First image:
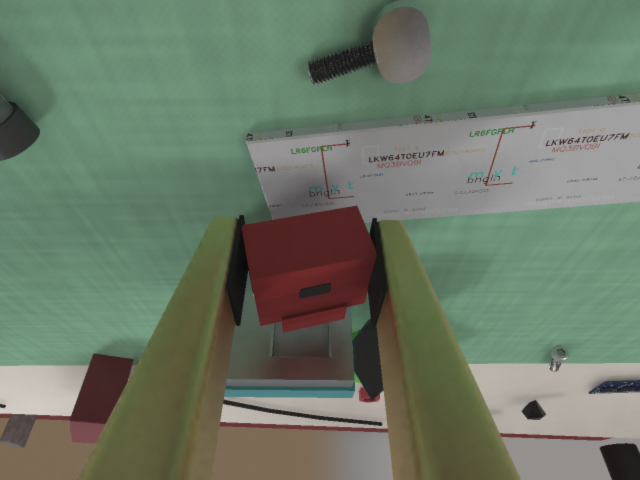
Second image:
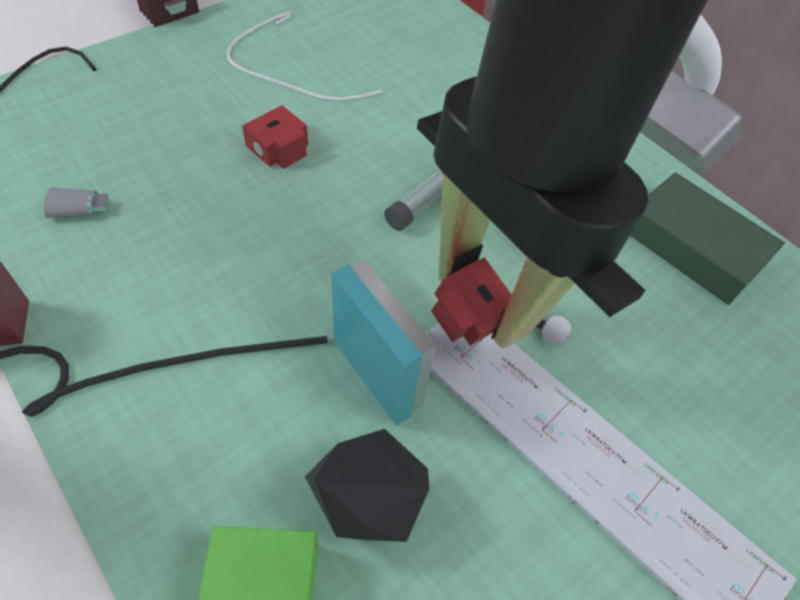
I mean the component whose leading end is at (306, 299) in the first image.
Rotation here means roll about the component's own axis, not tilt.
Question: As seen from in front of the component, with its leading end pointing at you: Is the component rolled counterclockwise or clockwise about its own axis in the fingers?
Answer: Clockwise

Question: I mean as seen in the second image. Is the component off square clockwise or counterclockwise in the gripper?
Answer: Clockwise
